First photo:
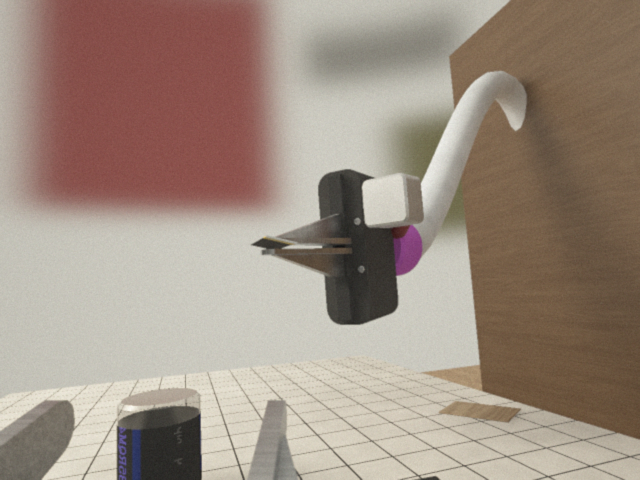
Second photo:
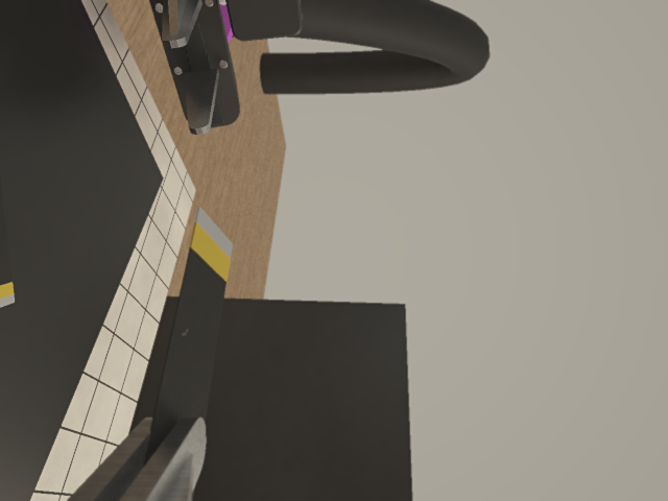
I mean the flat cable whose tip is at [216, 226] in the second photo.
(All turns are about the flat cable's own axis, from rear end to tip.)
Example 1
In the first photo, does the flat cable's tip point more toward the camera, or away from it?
toward
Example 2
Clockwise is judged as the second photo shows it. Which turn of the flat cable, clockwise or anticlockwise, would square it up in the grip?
clockwise
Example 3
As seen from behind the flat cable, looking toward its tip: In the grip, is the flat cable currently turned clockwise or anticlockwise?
anticlockwise
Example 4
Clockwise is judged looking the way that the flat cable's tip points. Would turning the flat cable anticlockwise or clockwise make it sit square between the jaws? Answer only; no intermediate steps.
clockwise
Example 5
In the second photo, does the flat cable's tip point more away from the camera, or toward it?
away
